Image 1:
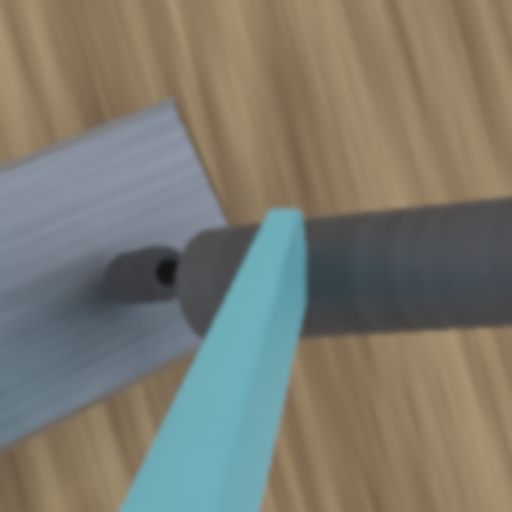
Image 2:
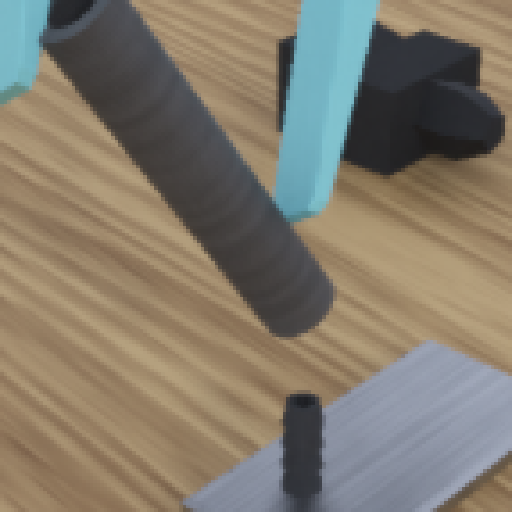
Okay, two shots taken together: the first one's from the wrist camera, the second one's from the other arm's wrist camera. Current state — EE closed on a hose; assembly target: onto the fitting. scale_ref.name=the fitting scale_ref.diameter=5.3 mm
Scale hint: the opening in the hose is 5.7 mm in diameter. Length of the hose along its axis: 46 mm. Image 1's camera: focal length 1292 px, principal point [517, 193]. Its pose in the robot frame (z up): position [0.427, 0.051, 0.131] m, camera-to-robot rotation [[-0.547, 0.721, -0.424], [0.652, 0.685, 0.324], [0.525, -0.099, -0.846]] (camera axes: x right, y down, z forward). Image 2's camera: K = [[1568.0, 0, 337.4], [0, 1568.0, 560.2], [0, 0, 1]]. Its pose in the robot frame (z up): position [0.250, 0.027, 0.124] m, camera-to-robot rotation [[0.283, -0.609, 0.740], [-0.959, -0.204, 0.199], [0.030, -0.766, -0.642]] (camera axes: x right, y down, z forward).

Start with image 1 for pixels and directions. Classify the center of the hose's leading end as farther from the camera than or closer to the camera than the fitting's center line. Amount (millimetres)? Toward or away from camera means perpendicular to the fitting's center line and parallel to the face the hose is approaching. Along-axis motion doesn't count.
0.4 mm closer
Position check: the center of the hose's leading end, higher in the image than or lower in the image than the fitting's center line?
lower
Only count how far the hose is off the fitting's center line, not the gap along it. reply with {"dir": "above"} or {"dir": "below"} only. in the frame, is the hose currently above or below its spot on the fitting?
{"dir": "below"}
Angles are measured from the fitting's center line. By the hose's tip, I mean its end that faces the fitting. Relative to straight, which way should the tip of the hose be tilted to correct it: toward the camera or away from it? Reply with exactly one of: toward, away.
away
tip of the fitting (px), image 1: [170, 272]
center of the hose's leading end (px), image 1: [212, 285]
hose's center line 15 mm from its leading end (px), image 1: [369, 273]
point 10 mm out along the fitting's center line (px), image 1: [205, 266]
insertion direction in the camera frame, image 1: [-0.52, 0.10, 0.85]
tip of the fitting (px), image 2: [303, 401]
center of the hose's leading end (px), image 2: [300, 306]
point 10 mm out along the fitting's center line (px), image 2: [304, 329]
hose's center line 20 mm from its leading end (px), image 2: [213, 191]
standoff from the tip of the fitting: 12.1 mm
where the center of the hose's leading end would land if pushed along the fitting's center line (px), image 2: [298, 393]
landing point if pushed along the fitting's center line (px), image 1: [168, 291]
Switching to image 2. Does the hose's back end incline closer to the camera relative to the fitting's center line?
yes
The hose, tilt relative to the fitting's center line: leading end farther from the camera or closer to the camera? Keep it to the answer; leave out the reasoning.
farther
